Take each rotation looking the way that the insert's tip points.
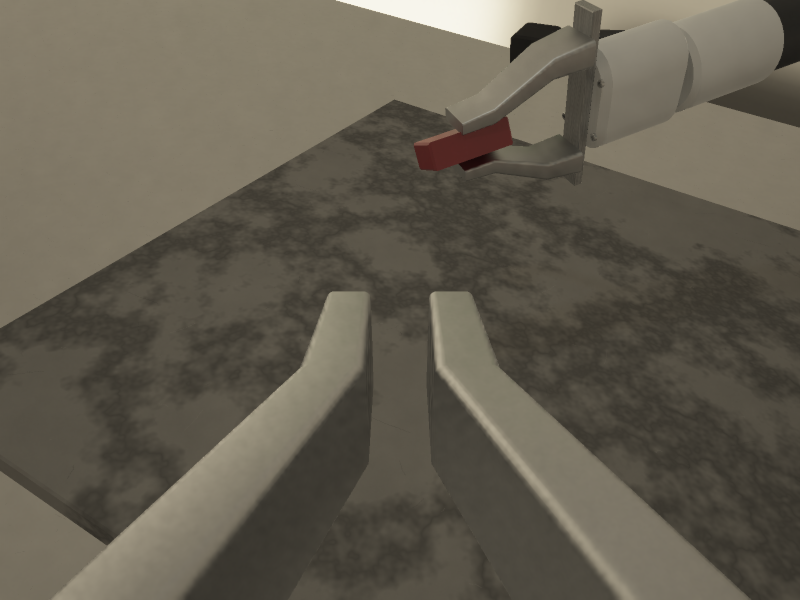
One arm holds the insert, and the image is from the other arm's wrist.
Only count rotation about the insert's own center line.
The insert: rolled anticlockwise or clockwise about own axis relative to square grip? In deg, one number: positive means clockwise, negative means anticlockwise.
26.7
